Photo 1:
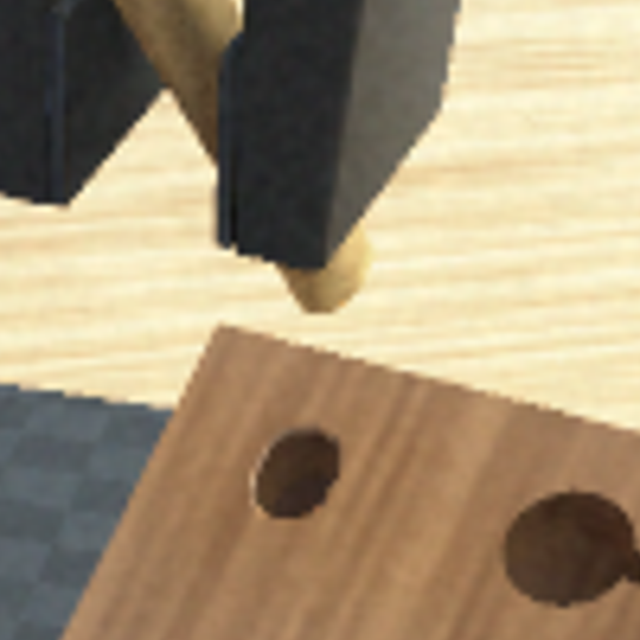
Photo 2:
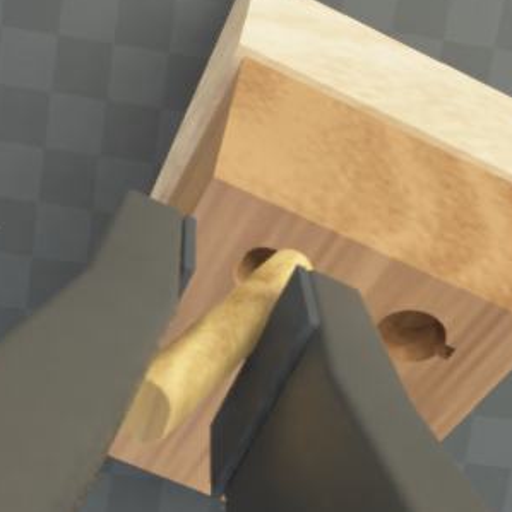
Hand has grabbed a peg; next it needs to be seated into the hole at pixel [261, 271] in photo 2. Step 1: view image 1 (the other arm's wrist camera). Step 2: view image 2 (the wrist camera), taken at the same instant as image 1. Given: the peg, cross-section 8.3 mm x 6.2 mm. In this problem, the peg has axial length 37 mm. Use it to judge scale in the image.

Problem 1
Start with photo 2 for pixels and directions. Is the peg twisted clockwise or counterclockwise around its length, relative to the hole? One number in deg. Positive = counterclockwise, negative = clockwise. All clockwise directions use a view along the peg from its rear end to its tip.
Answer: +11

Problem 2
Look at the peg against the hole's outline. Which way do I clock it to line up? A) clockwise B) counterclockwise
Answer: A

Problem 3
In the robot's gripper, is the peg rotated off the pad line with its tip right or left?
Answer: right

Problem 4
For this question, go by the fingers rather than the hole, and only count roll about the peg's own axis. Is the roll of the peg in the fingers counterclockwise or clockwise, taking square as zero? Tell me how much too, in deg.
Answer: counterclockwise, 10°

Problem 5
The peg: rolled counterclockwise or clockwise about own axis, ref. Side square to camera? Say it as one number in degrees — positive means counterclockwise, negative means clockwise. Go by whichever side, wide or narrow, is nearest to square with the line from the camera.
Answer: +23

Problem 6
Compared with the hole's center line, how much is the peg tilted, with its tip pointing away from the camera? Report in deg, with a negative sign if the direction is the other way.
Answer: +13

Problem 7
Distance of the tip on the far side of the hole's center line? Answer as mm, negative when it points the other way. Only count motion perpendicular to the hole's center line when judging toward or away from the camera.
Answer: -10.5

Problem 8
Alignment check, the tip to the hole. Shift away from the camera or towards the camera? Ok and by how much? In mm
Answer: away, 10.5 mm

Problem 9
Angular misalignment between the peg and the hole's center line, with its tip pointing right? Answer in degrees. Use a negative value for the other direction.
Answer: +20

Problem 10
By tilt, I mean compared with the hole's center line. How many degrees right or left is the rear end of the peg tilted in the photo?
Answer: 20° left.
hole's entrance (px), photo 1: (295, 472)
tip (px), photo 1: (337, 277)
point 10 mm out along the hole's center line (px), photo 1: (282, 408)
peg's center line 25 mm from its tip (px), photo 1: (201, 45)
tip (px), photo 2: (289, 277)
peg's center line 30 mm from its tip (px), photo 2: (176, 381)
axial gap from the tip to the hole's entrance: 12.6 mm
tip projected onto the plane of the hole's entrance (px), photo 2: (298, 218)
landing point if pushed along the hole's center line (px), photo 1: (351, 364)

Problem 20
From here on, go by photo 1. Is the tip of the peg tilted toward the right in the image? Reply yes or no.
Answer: yes

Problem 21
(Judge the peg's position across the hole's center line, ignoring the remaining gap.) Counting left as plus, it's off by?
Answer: -6.3 mm

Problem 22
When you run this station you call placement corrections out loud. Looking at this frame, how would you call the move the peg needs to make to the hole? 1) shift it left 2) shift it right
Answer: 1

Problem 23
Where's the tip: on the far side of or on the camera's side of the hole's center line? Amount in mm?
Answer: far side, 9.3 mm

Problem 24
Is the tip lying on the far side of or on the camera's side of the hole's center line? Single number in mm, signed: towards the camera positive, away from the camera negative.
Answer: -9.3
